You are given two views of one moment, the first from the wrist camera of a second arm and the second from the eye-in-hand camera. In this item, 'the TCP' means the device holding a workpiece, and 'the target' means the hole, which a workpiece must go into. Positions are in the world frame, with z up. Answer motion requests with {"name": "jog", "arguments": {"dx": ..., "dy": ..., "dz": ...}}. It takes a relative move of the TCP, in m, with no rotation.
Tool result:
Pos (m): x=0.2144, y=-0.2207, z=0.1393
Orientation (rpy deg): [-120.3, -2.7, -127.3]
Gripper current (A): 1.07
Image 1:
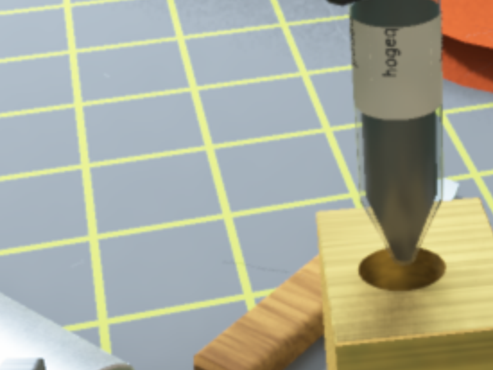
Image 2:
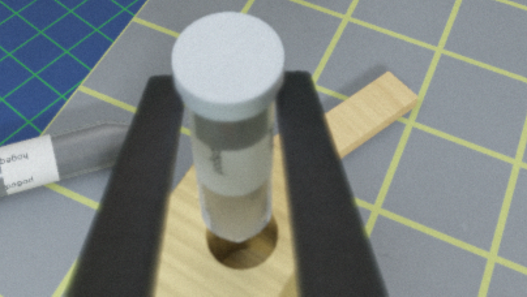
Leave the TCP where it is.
{"name": "jog", "arguments": {"dx": 0.0000, "dy": 0.0000, "dz": 0.0000}}
